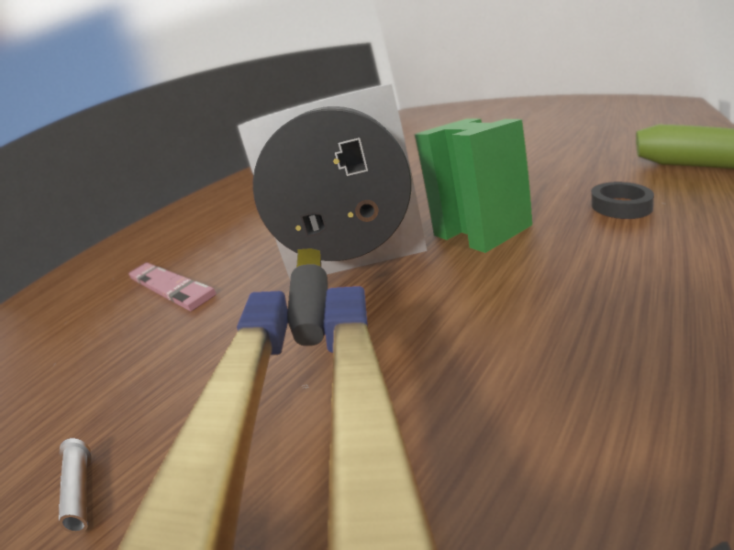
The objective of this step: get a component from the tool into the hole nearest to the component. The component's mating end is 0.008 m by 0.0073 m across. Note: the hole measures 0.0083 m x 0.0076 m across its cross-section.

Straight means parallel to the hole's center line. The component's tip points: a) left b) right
a
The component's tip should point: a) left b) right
b
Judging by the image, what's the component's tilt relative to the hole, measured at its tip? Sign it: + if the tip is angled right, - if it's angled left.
-5°
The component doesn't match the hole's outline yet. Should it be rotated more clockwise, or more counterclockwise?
It should be rotated more counterclockwise.
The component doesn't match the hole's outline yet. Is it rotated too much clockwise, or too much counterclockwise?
It's rotated too much clockwise.
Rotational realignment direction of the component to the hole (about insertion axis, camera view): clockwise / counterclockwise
counterclockwise
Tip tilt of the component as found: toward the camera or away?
As found, the tip is tilted 8° toward the camera.
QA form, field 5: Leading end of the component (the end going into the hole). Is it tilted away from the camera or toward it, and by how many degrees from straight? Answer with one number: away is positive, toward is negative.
-8°
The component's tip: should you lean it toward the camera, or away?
away
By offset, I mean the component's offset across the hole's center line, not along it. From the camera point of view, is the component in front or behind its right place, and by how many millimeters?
Behind, 2.2 mm
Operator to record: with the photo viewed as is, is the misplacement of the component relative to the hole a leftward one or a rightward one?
Rightward
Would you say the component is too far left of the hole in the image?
No
